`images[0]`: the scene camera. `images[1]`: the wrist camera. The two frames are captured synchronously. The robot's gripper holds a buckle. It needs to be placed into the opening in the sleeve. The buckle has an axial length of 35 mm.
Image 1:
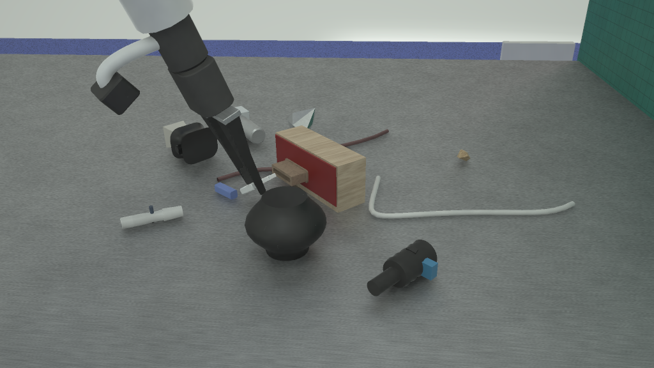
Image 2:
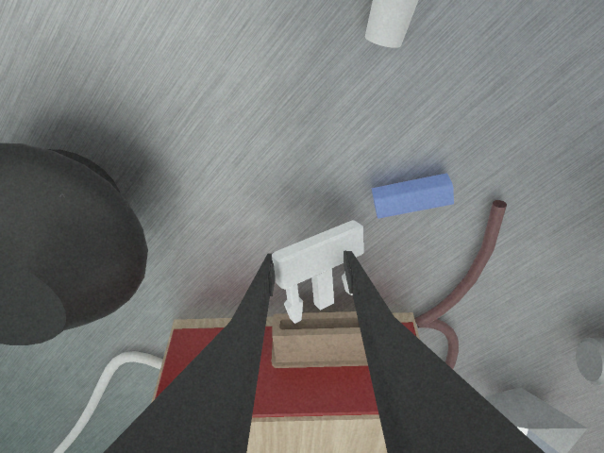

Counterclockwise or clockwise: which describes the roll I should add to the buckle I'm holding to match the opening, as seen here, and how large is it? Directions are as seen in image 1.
Clockwise, 32°.
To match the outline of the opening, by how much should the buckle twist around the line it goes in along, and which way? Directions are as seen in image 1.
Clockwise, 32°.
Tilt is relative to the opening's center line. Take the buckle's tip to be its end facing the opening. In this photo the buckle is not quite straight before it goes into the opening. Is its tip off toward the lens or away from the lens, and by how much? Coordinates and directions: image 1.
Toward the lens, 2°
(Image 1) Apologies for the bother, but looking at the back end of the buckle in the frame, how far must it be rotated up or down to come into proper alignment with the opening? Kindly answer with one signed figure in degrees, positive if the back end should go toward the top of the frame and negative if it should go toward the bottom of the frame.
+9°
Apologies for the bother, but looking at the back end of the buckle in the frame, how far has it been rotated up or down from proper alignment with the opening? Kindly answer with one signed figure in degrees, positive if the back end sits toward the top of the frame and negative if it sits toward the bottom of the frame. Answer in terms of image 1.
-9°
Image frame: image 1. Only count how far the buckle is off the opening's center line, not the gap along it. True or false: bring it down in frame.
True
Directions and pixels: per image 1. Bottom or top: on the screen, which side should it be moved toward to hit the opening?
bottom
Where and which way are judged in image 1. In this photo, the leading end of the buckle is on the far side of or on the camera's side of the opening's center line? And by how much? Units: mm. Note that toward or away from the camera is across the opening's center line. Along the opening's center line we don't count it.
Far side, 0.7 mm
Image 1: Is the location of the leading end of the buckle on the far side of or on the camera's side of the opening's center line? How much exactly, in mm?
Far side, 0.7 mm
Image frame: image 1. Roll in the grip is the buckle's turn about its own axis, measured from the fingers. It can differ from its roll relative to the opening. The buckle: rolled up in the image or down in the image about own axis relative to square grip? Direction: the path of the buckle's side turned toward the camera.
Up
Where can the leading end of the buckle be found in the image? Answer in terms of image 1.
(270, 177)
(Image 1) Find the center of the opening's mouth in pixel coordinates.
(281, 175)
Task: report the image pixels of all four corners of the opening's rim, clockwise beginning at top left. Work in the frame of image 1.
(273, 167), (290, 178), (290, 182), (273, 171)
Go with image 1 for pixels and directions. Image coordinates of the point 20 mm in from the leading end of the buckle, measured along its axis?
(256, 184)
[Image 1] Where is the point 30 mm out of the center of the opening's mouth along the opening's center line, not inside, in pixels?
(260, 181)
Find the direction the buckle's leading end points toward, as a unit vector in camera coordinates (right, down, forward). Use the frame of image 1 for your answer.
[0.77, -0.43, 0.48]
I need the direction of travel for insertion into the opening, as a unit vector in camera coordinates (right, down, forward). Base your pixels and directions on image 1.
[0.81, -0.28, 0.52]
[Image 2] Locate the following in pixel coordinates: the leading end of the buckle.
(324, 304)
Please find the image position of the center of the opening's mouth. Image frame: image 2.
(321, 323)
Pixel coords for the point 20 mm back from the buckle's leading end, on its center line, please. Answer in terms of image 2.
(321, 268)
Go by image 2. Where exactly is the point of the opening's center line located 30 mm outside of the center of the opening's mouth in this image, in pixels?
(320, 279)
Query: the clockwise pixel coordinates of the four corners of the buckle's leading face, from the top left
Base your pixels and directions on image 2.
(289, 317), (351, 287), (357, 292), (294, 323)
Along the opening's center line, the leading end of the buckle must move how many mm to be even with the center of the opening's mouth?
15.0 mm
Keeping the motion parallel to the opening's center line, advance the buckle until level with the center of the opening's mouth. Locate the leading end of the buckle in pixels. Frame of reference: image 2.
(324, 325)
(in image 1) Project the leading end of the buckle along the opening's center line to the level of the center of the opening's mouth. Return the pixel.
(280, 173)
